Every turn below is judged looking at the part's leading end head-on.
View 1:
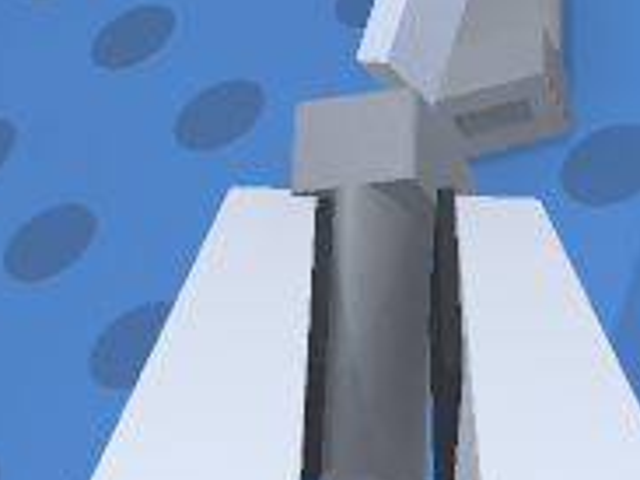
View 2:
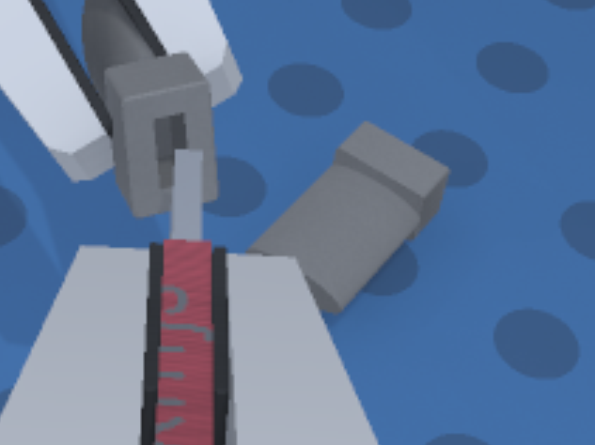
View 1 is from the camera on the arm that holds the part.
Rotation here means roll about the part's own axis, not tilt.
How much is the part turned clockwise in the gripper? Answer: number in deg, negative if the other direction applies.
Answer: +21

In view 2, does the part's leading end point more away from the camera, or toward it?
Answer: Toward

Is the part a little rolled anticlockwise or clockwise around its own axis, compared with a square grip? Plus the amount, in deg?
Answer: 21° clockwise
